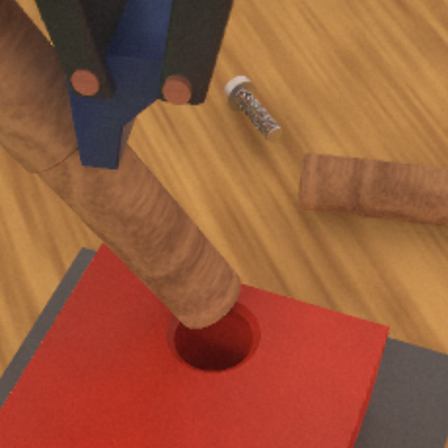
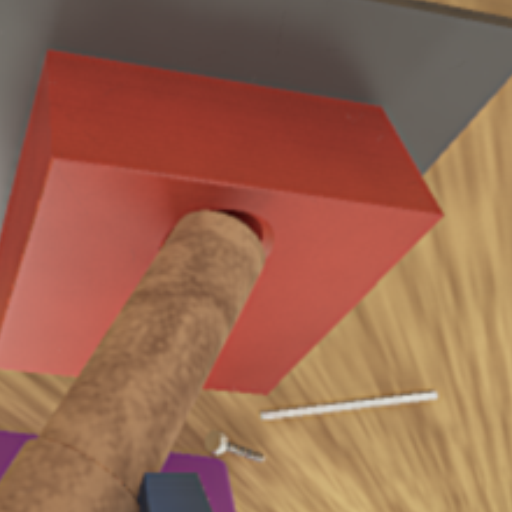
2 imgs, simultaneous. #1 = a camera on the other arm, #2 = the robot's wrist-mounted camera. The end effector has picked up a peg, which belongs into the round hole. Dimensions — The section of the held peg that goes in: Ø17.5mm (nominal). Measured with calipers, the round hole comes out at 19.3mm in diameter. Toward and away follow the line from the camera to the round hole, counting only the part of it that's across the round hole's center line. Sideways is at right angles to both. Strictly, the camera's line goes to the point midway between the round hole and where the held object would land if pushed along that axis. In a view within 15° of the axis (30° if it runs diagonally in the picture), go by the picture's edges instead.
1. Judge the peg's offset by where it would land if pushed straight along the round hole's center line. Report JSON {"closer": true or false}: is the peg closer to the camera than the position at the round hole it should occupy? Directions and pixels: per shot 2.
{"closer": true}

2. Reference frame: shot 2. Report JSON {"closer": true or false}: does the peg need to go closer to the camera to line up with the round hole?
{"closer": false}

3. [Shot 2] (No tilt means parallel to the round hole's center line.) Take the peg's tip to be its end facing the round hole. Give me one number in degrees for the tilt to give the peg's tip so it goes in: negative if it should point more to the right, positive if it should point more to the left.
+30°

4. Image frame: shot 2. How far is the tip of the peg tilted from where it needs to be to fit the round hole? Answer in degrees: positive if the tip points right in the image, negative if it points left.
+30°
